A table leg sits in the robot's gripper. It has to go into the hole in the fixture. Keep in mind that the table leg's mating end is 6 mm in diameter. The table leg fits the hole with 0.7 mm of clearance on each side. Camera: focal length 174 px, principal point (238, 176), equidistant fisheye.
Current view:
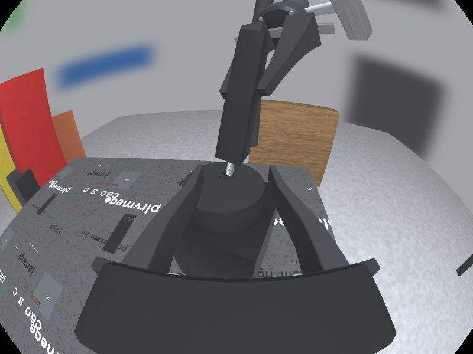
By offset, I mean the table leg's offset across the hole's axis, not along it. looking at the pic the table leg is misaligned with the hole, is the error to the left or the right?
to the right

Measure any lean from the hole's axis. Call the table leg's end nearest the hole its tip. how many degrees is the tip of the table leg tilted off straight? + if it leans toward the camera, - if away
-7°

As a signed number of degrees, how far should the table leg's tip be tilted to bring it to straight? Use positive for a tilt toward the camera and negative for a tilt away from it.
+7°

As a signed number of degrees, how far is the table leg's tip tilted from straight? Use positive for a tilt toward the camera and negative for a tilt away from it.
-7°

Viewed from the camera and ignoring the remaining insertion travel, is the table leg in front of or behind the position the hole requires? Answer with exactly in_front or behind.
in_front

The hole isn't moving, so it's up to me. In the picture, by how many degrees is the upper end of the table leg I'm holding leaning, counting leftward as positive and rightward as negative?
-8°

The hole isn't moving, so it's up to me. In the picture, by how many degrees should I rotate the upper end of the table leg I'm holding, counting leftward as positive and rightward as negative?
8°
